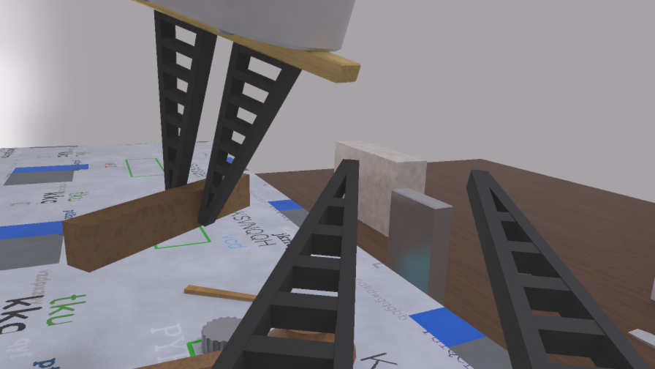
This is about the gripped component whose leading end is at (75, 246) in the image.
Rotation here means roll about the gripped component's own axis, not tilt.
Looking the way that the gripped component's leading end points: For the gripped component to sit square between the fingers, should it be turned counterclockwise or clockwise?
Counterclockwise
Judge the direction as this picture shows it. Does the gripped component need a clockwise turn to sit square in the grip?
Yes
